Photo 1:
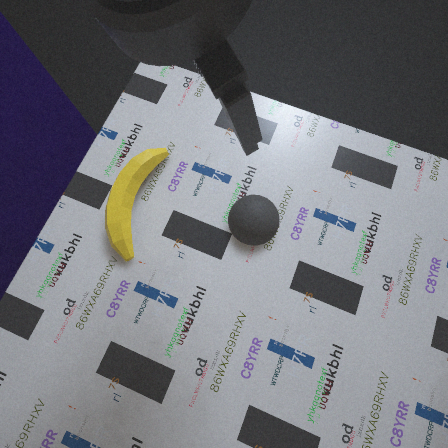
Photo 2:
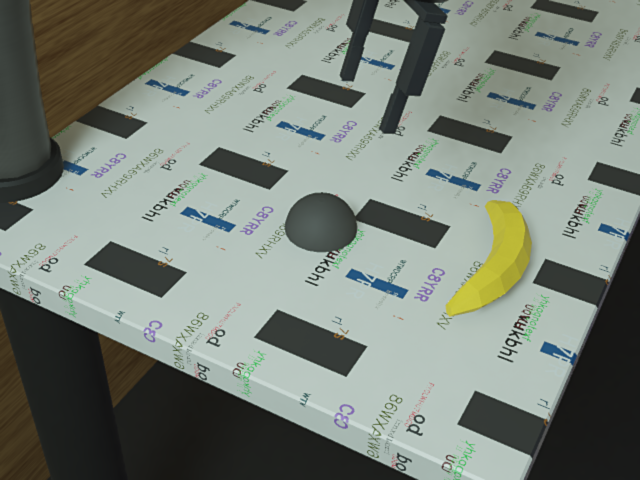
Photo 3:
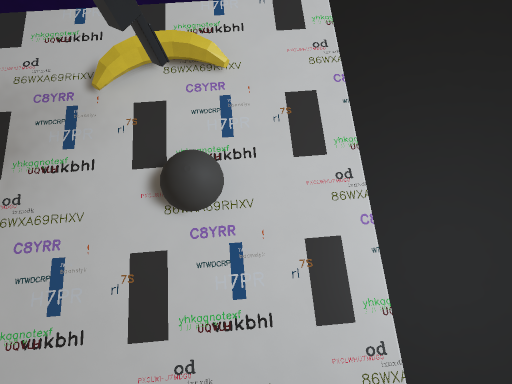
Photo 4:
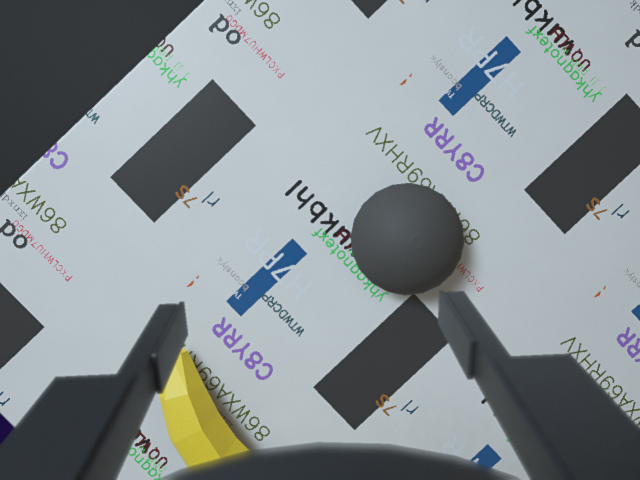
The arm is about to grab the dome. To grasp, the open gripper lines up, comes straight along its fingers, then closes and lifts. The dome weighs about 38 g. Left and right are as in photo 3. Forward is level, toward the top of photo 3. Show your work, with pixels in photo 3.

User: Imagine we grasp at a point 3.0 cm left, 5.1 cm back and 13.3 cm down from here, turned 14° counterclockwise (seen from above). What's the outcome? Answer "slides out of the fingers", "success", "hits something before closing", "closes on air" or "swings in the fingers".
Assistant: Open fingertips: [165, 206] and [197, 144]
Their height above the table: 2.0 cm
Way in: clear.
The fingers overlap it by 1.0 cm from their tips.
They meet a corner or a slope.
That's too steep for friction to hold.
Answer: slides out of the fingers
